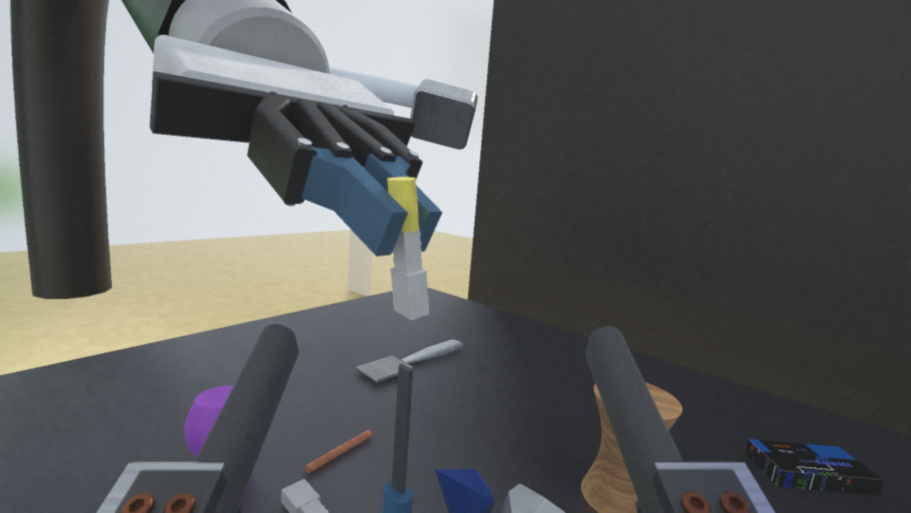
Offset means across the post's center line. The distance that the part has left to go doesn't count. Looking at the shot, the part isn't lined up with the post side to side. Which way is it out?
Right

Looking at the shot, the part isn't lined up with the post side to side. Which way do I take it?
Left

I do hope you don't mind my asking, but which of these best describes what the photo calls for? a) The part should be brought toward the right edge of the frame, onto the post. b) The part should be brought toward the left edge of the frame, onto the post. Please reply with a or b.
b

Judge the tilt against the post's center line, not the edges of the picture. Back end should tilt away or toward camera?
away

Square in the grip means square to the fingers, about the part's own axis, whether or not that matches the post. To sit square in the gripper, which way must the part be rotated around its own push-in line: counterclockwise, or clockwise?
It must be rotated counterclockwise, by 8.2 degrees.

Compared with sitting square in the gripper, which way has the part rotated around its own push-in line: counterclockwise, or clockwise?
It has rotated clockwise, by 8.2 degrees.

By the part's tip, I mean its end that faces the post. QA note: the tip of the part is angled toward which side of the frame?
Right

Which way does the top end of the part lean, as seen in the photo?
Left

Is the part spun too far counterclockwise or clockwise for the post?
Clockwise

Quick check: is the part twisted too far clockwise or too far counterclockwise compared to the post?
clockwise

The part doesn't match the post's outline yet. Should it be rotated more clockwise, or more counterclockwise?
It should be rotated more counterclockwise.
